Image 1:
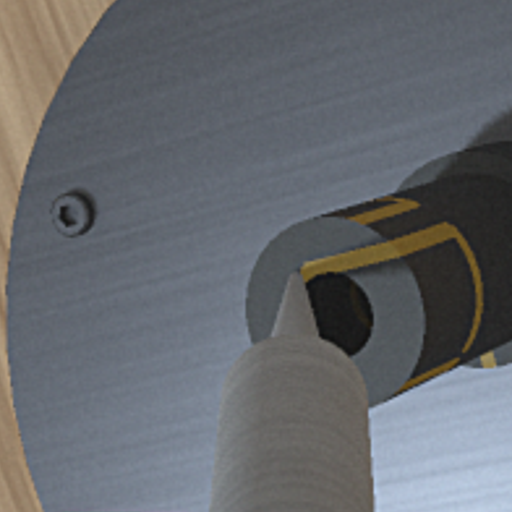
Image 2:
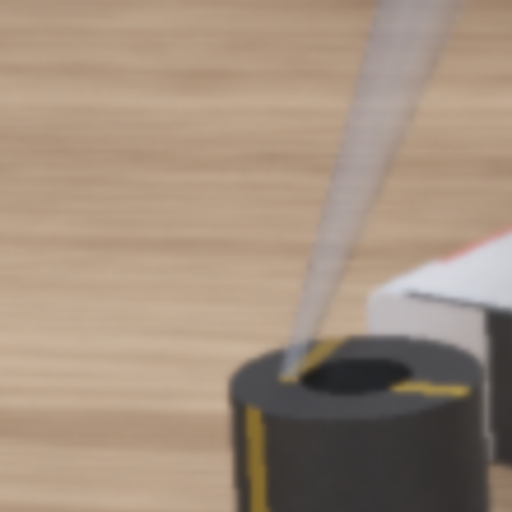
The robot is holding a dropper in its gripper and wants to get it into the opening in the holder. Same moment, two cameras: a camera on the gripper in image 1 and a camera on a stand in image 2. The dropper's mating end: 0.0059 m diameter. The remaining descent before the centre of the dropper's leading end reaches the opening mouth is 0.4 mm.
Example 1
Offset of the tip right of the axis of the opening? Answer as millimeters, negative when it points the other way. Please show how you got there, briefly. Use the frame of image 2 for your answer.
Tip at [288, 377], opening at [356, 376]
Gap along the axis ≈ 0.4 mm
Pushed straight in, it lands at [289, 383]
Its miss has a component of 67.2 px left
Scale that way ≈ 15.36 px/mm
Offset = 67.2 / 15.36 = 4.4 mm
Final answer: -4.4

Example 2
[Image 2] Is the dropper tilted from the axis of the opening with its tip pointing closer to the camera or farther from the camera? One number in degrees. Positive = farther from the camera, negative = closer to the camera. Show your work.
If it were straight, the dropper would be seen about 71° from end-on
It's seen about 88° from end-on
Its rear end leans 88 - 71 = 17° farther from the camera, so its tip points closer to the camera
Final answer: -17

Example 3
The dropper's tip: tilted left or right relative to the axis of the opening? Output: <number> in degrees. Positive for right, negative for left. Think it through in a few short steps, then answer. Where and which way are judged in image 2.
Tip at [288, 377]
20 mm back along its center line: [391, 84]
If it were straight, that would be at [272, 78]
The difference has a component of 118.6 px right
At about 15.37 px/mm, that's 118.6 / 15.37 = 7.7 mm
Its rear end leans asin(7.7 / 20) = 23° that way, so its tip points left
Final answer: -23
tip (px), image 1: [296, 279]
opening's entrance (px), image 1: [333, 316]
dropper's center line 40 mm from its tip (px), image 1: [293, 454]
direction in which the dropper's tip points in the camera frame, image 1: [0.01, -0.36, 0.93]
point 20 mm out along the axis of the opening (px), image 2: [340, 78]
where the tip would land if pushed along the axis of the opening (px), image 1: [298, 278]

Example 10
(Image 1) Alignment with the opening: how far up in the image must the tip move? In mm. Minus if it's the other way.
-4.0

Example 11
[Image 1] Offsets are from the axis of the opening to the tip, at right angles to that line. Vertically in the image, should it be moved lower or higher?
Lower
